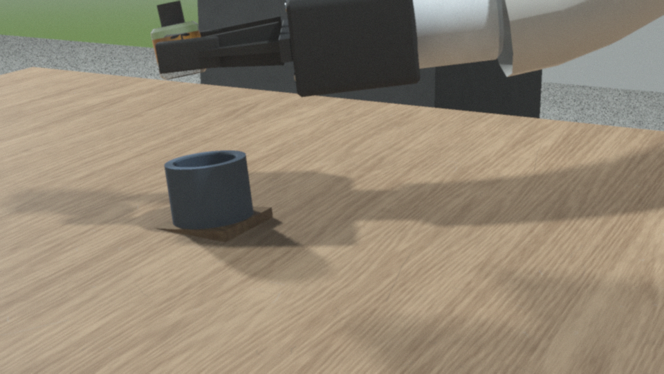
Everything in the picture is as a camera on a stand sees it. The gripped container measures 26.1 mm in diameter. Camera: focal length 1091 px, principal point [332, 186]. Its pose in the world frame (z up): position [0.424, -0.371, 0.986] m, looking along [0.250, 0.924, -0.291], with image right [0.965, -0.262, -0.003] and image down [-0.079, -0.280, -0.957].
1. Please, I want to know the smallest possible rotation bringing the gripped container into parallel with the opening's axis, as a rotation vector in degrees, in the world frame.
[5, 4, 0]

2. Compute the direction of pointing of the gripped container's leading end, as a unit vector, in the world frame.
[0.16, -0.17, -0.97]

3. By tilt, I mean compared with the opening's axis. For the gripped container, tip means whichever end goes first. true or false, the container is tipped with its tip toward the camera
true

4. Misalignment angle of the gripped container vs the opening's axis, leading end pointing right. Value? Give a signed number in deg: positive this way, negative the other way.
5

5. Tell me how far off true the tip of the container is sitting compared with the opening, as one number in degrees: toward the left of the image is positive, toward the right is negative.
-5°

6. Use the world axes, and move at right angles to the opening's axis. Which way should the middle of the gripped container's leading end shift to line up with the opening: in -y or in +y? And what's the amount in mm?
Unclear from this view: somewhere between 6.0 mm -y and 5.0 mm +y. I'd look again from closer, or from another side.

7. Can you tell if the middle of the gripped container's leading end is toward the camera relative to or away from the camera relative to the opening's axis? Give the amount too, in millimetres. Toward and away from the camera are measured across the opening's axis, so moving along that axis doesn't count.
Can't tell exactly from this view: somewhere between 6.0 mm toward and 6.0 mm away. A closer look or another angle would help.

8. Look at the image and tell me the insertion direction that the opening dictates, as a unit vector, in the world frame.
[0.09, -0.09, -0.99]

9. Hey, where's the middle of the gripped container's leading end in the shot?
[184, 75]

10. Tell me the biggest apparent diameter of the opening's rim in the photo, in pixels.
62 px

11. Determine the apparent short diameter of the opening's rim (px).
12 px

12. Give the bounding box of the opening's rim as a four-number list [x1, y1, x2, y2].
[174, 152, 235, 166]

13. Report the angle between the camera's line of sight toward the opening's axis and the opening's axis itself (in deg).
79°

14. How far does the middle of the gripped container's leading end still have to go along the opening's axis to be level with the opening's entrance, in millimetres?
47.3 mm

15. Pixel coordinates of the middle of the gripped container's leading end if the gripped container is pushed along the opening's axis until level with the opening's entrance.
[196, 159]

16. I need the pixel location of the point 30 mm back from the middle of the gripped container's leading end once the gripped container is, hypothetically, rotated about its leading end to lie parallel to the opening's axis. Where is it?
[176, 20]

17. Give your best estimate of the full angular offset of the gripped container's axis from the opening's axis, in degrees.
6°
